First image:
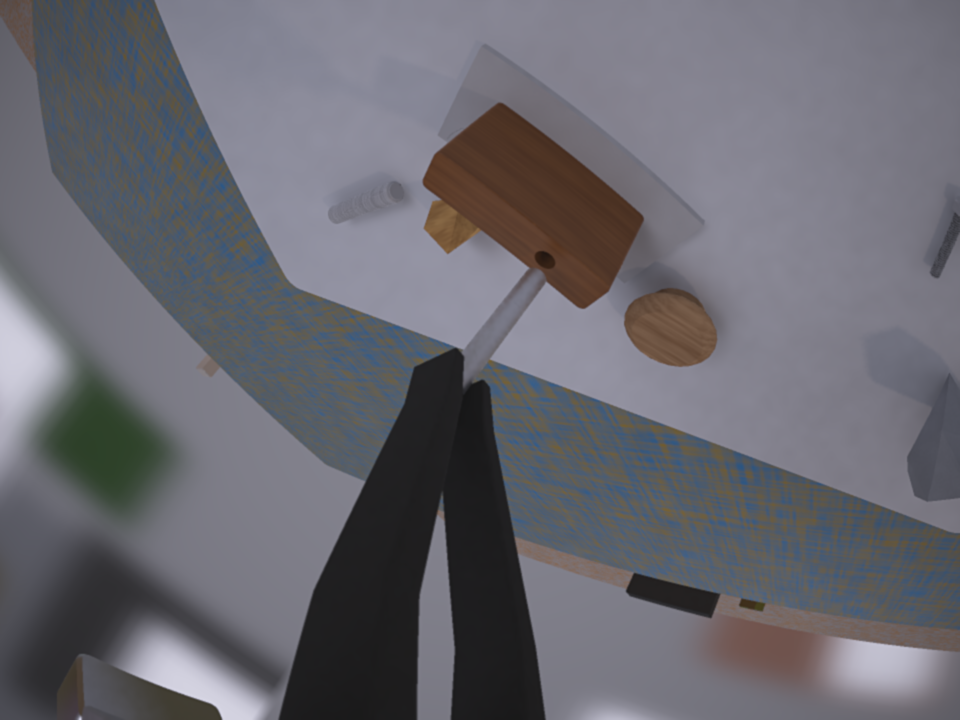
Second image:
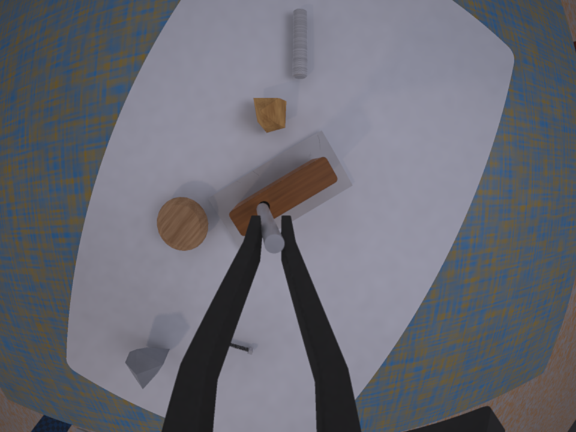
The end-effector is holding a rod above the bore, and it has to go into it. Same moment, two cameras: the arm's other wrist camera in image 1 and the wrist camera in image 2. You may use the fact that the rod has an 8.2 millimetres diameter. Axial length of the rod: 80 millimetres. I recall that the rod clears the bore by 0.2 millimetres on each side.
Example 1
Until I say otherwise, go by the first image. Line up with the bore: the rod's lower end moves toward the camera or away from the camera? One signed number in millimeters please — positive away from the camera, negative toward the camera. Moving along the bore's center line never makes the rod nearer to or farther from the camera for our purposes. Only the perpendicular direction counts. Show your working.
Tip at (536, 277), bore at (544, 260)
Gap along the axis ≈ 9.2 mm
Pushed straight in, it lands at (546, 261)
Its miss has a component of 0.6 px away from the camera
Scale that way ≈ 1.79 px/mm
Offset = 0.6 / 1.79 = 0.3 mm
So: -0.3
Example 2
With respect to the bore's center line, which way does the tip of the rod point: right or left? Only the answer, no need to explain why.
Right
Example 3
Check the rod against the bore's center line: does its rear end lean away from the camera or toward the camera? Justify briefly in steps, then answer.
Tip at (536, 277)
30 mm back along its center line: (495, 329)
If it were straight, that would be at (496, 335)
The difference has a component of 3.9 px toward the camera
At about 1.63 px/mm, that's 3.9 / 1.63 = 2.4 mm
Its rear end leans asin(2.4 / 30) = 5° that way, so its tip points away from the camera
So: Toward
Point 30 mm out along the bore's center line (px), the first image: (508, 314)
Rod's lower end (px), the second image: (262, 209)
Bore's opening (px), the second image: (264, 207)
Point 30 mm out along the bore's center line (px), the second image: (263, 213)
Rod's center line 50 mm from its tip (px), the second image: (268, 226)
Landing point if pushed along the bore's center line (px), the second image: (262, 207)
